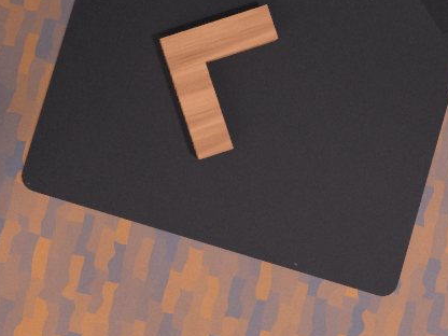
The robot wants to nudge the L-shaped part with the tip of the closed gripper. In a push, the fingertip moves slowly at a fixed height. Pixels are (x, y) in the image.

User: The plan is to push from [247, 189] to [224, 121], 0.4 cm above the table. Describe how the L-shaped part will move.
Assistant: It slides along with almost no turn.
